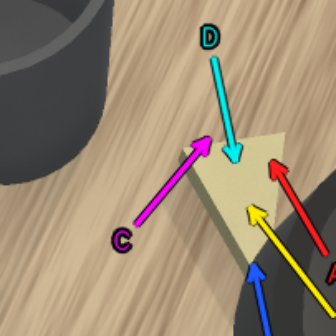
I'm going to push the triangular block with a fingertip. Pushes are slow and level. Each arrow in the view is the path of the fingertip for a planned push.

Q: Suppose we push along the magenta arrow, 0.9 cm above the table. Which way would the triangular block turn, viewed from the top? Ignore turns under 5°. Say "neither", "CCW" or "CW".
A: CW
